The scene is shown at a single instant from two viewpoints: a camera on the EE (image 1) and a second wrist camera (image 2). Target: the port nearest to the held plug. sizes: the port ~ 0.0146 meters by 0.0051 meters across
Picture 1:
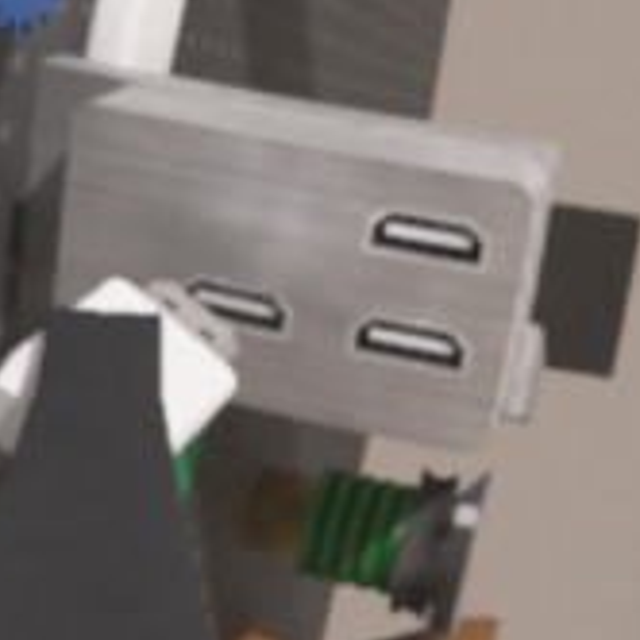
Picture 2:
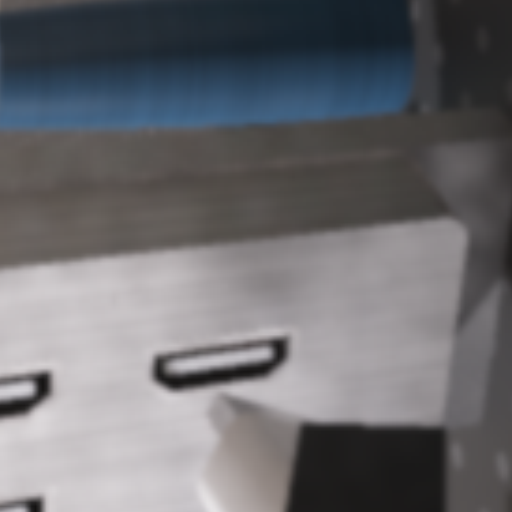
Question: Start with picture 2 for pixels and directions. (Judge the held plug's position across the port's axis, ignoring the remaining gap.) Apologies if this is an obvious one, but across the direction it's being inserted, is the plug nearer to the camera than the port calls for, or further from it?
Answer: further
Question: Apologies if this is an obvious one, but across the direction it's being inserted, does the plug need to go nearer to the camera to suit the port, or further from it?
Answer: nearer
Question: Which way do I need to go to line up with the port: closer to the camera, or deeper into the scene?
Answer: Closer to the camera.
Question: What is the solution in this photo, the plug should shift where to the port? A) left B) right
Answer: A
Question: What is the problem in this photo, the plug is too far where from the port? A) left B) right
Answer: B
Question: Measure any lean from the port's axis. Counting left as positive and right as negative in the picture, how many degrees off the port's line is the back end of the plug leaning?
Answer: -9°
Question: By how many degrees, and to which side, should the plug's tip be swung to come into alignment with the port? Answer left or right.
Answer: 9 degrees, right
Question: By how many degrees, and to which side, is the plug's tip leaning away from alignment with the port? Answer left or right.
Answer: 9 degrees, left
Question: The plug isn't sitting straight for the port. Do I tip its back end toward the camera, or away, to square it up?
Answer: Away
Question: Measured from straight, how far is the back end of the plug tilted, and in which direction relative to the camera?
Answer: 5°, toward the camera
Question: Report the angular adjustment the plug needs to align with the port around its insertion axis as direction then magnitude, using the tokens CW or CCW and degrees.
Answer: CCW 28
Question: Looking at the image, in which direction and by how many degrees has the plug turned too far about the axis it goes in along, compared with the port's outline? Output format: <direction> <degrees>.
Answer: clockwise 28
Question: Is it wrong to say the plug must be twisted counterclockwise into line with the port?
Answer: No
